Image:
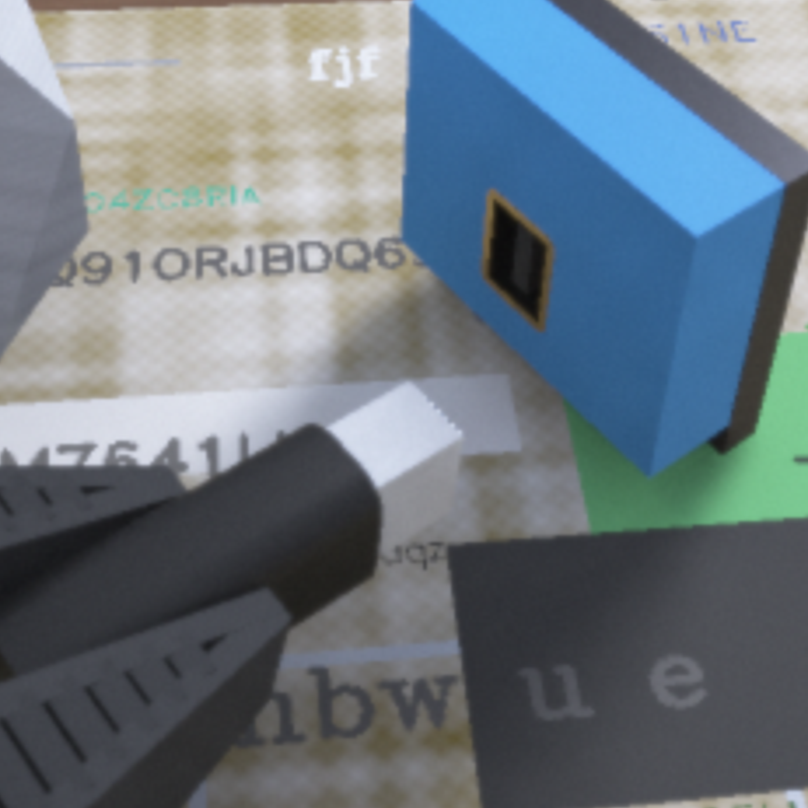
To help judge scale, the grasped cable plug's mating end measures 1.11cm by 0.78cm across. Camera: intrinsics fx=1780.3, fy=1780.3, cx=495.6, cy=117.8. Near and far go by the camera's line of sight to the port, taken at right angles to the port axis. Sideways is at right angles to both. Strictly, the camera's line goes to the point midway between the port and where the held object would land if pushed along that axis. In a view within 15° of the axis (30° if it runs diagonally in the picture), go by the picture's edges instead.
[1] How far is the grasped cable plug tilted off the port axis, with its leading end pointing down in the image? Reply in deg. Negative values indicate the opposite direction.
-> 0
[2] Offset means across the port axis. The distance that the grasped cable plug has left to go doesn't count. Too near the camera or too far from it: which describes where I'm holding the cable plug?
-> Too near the camera.
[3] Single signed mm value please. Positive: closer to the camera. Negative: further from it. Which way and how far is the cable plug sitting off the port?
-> 7.9
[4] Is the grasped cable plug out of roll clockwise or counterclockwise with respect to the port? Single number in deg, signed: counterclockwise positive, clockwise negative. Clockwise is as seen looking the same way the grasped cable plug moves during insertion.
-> -2
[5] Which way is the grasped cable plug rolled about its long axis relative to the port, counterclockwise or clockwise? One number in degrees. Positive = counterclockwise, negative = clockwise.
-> -2
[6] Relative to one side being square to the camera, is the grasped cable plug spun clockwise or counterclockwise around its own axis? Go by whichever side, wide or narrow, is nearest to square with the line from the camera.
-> counterclockwise
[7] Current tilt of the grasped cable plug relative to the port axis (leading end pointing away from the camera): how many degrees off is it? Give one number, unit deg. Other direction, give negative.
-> 2
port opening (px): (516, 261)
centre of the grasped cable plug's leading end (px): (432, 445)
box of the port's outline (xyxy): [487, 197, 547, 323]
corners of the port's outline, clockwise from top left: (494, 197), (547, 244), (538, 323), (487, 276)
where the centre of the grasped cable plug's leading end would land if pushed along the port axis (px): (607, 339)
